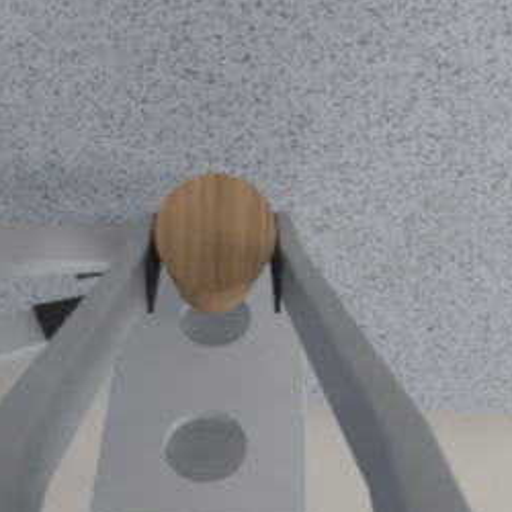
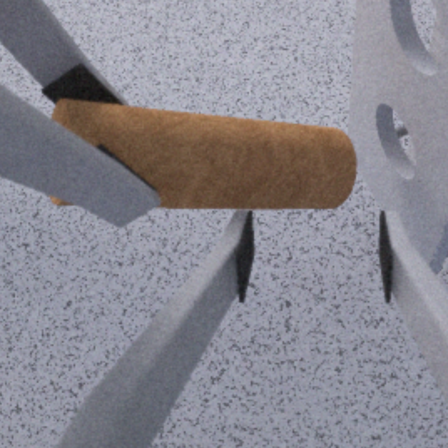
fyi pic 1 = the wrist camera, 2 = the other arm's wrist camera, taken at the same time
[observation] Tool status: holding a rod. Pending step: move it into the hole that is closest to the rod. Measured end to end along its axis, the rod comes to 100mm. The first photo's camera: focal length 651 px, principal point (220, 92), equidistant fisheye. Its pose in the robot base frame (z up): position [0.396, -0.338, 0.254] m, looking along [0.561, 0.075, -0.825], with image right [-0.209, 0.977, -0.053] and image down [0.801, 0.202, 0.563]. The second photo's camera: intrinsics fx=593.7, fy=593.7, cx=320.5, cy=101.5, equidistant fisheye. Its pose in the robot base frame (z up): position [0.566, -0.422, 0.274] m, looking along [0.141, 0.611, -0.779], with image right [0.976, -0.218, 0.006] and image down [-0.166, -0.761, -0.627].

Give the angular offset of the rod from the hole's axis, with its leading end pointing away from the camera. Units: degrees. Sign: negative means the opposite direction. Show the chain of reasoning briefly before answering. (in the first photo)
If it were straight, the rod would be seen about 40° from end-on
It's seen about 7° from end-on
Its back end leans 40 - 7 = 33° toward the camera, so its leading end points away from the camera
Final answer: 33
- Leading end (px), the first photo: (213, 276)
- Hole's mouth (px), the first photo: (214, 316)
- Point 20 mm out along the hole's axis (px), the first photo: (213, 288)
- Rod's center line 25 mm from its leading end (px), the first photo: (213, 268)
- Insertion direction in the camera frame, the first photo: [0.01, 0.83, 0.56]
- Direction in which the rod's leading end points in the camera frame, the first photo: [-0.02, 0.39, 0.92]
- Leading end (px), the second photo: (329, 168)
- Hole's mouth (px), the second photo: (395, 141)
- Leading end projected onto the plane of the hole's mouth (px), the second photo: (395, 141)
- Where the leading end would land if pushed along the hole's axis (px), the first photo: (214, 317)
